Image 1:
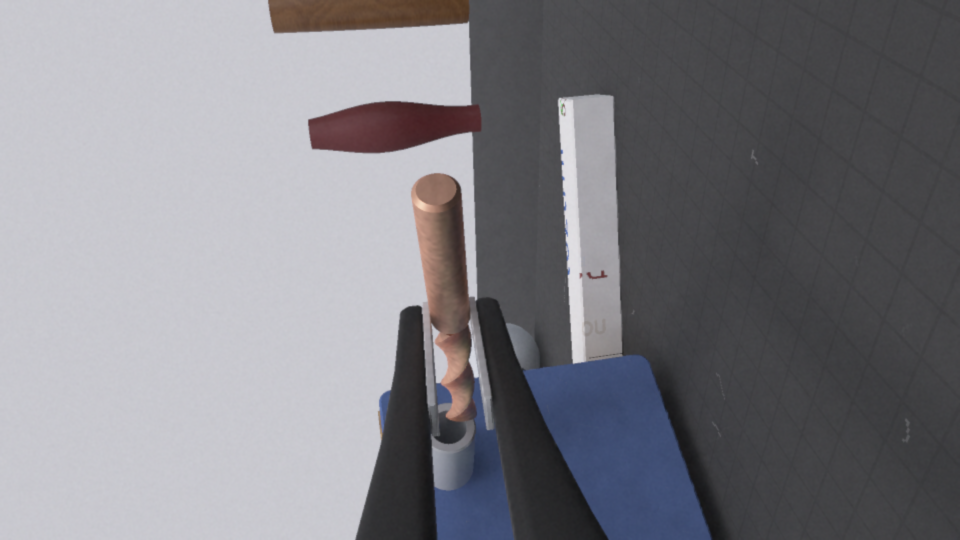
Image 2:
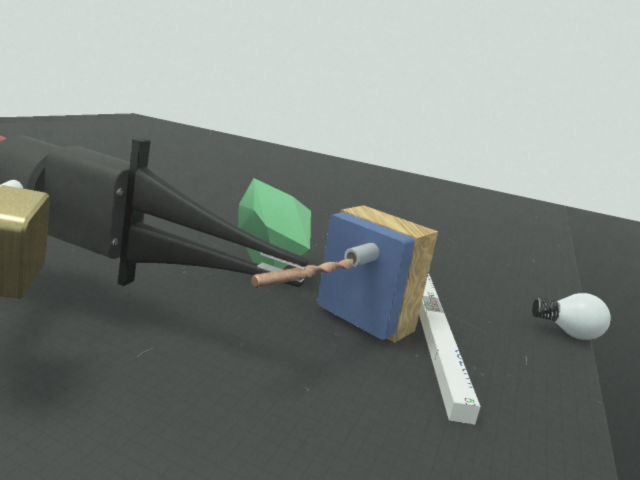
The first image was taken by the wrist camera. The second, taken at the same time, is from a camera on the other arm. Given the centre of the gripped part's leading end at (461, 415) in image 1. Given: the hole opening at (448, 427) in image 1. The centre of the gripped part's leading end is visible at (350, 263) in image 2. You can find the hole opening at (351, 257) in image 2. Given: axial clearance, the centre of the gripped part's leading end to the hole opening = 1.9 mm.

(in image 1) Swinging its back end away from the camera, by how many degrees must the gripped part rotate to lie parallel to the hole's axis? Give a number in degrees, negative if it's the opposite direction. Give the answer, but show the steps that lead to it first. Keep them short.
If it were straight, the gripped part would be seen about 26° from end-on
It's seen about 23° from end-on
Its back end leans 26 - 23 = 3° closer to the camera, so its leading end points farther from the camera
Answer: +3
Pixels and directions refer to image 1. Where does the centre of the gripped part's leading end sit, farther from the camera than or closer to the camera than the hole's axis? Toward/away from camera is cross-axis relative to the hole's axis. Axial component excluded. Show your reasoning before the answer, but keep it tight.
Image 1: leading end at (461, 415), hole at (448, 427)
Image 2: leading end at (350, 263), hole at (351, 257)
Let g be the gap along the axis, d the offset away from image 1's camera, and s the offset to the right in image 1
s ≈ 2.9 mm
In image 1 it looks 2.7 mm out along the axis: 0.42 g + 0.91 d - 0.02 s = 2.7
In image 2 it looks 1.6 mm out along the axis: 0.64 g - 0.55 d + 0.53 s = 1.6
Solving: g = 1.9 mm, d = 2.1 mm
Answer: Farther
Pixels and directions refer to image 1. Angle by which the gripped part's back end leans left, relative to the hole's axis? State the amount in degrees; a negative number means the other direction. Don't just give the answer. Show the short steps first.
Leading end at (461, 415)
50 mm back along its center line: (449, 305)
If it were straight, that would be at (465, 292)
The difference has a component of 16.2 px left
At about 5.58 px/mm, that's 16.2 / 5.58 = 2.9 mm
Its back end leans asin(2.9 / 50) = 3° that way, so its leading end points right
Answer: +3
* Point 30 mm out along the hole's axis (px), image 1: (448, 362)
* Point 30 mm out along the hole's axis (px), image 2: (322, 266)
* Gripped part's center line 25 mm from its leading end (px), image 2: (325, 268)
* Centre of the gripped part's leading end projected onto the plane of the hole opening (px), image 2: (352, 263)
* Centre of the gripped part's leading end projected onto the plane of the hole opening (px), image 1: (461, 418)
